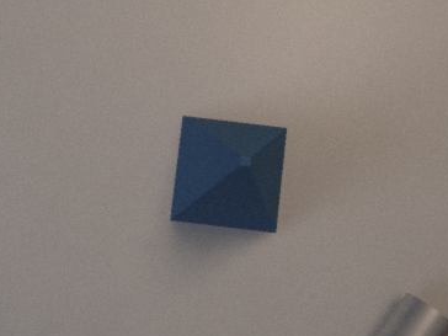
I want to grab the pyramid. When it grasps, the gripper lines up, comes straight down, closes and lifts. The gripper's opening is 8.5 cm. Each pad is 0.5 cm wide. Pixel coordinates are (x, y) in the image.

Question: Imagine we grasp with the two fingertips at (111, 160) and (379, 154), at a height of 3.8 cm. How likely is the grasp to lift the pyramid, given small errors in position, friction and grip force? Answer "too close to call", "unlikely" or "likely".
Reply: likely
